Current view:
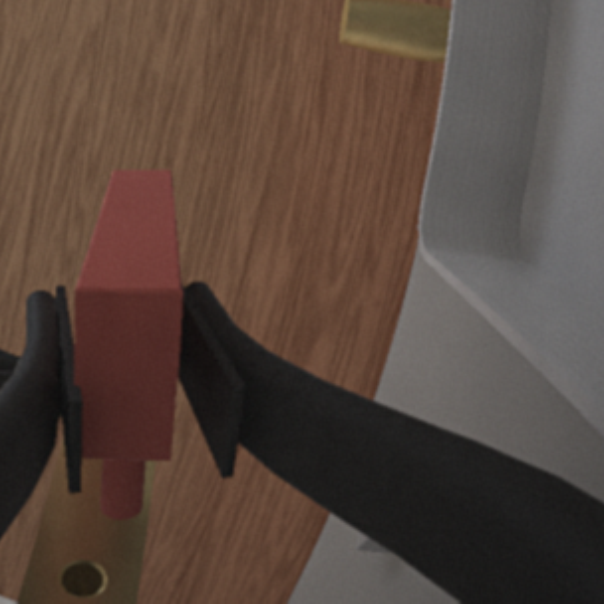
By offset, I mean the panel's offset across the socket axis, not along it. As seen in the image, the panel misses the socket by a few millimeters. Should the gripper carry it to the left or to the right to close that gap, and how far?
To the left, 2.1 mm

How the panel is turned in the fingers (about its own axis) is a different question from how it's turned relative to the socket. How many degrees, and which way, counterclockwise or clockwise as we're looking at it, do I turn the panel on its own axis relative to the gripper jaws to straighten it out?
11 degrees counterclockwise

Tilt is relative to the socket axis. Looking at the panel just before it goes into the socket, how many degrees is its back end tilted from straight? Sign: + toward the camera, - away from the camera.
-14°

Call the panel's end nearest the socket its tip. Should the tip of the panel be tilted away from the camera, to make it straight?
Yes

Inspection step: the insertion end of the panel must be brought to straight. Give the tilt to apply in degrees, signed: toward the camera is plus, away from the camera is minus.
-14°

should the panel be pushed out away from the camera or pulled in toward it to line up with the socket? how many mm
pulled in toward the camera, 3.7 mm

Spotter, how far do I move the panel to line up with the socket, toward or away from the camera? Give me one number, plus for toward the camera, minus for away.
+3.7 mm

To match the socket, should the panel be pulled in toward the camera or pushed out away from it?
Pulled in

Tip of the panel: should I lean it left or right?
Left.
